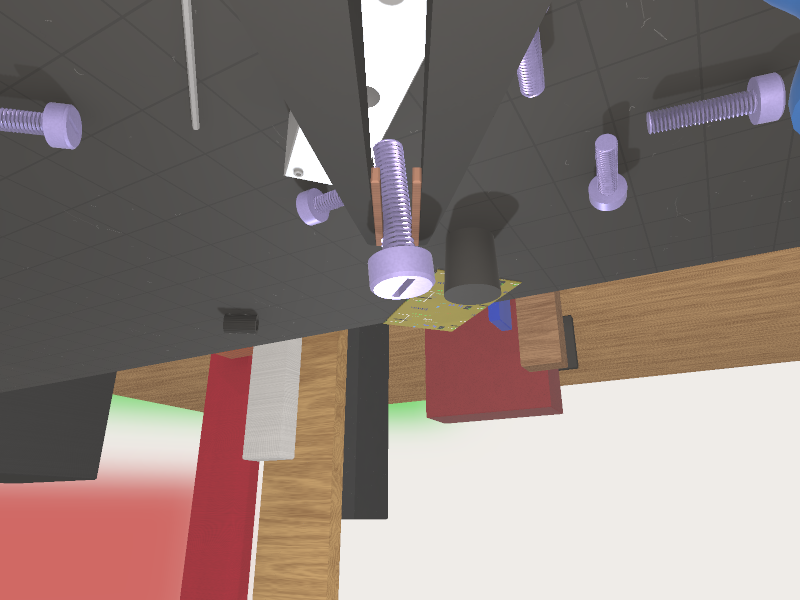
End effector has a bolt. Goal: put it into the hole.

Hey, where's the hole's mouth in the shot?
(364, 97)
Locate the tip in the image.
(387, 148)
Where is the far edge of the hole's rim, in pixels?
(364, 108)
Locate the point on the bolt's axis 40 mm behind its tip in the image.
(399, 260)
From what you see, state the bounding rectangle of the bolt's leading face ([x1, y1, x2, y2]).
[372, 138, 402, 157]
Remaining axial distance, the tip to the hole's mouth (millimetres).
26.4 mm
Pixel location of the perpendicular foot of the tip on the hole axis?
(362, 160)
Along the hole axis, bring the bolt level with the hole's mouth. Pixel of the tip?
(388, 82)
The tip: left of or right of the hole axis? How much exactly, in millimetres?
Right, 8.1 mm
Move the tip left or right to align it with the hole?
Left
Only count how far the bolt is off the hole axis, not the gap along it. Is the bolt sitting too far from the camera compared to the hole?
No
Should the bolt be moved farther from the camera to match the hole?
Yes
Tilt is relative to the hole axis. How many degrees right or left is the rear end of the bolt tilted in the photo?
5.7° right.
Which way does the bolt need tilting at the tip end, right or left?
Right
